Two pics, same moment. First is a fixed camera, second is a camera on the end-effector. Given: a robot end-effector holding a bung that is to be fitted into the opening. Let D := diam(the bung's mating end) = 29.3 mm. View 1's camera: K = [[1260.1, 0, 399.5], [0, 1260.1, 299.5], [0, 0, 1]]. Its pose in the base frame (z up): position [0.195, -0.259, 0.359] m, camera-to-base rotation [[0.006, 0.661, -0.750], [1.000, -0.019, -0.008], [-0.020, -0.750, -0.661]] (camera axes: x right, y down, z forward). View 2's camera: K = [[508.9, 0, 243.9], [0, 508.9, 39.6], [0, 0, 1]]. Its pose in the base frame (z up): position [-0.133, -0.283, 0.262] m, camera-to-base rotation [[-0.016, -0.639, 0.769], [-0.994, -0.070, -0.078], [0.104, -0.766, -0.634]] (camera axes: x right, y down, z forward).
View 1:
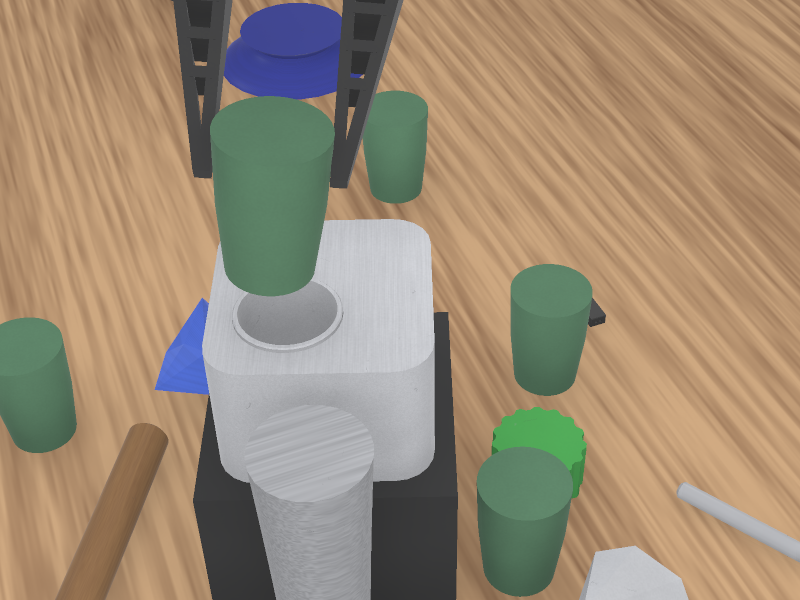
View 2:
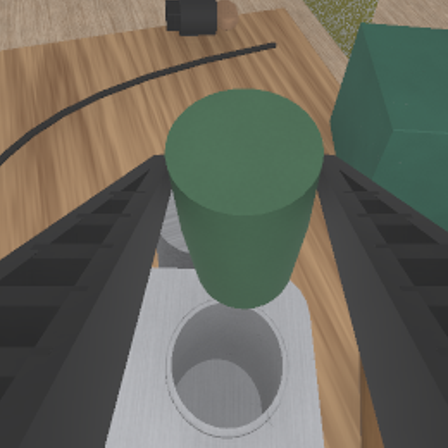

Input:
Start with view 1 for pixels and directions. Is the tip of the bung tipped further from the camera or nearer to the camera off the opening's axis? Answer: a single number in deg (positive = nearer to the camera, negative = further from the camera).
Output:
-1
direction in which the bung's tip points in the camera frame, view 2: [0.00, 0.77, 0.64]
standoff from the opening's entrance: 28.6 mm
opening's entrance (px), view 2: (227, 360)
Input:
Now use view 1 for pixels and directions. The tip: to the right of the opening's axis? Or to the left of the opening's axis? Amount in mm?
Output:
3.6 mm left
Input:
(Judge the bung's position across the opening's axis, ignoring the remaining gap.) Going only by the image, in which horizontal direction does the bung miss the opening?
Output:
Leftward
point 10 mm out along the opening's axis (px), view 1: (284, 285)
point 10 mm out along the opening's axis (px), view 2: (230, 345)
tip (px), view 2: (244, 257)
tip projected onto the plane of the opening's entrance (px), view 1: (278, 342)
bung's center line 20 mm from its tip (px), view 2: (244, 213)
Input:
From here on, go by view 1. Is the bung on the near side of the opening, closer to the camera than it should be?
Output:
Yes
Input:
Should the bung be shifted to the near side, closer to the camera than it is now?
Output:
No
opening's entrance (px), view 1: (287, 310)
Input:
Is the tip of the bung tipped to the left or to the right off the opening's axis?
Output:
left
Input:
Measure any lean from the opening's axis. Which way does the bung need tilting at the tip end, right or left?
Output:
Right
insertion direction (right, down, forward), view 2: [-0.10, 0.77, 0.63]
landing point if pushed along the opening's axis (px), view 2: (234, 307)
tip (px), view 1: (269, 266)
